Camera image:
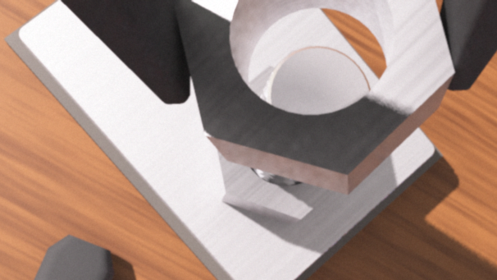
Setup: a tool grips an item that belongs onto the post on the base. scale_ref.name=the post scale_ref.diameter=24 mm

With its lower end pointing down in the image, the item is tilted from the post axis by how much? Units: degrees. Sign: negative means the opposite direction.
+2
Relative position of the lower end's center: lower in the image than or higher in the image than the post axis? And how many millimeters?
2.5 mm lower
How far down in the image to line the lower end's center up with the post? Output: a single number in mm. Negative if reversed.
-2.5
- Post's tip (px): (321, 98)
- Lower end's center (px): (317, 75)
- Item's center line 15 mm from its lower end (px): (313, 46)
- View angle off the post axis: 18°
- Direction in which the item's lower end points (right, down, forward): [0.03, 0.09, 1.00]
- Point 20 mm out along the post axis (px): (342, 72)
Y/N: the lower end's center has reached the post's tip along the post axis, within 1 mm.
No
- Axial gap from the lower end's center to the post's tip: 25.6 mm
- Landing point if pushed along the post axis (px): (294, 108)
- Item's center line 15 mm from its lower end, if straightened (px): (336, 49)
